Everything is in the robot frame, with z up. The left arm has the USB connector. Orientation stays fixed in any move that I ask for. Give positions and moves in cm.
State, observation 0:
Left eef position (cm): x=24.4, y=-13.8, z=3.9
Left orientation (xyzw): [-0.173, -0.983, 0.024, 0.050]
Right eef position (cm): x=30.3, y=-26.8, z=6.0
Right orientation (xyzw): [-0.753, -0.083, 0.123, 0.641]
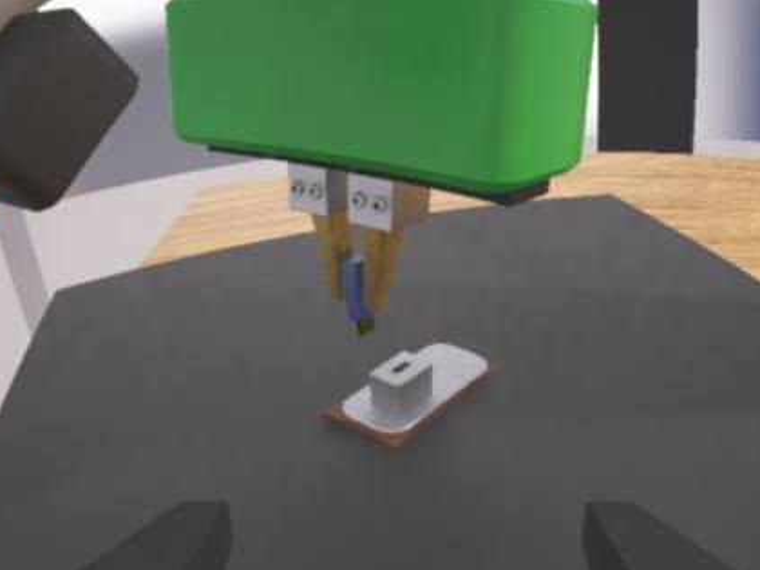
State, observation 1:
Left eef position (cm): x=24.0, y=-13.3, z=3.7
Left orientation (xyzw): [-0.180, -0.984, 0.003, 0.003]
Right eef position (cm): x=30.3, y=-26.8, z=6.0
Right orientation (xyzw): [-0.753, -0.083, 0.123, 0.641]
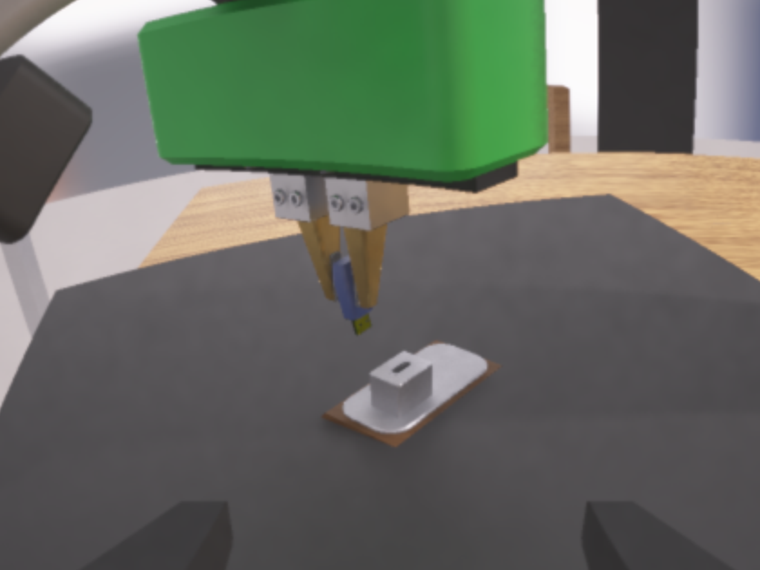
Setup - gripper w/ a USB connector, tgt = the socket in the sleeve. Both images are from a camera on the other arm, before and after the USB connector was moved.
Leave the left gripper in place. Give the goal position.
x=24.0, y=-13.3, z=3.7
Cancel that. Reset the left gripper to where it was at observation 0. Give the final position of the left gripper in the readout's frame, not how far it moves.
x=24.4, y=-13.8, z=3.9
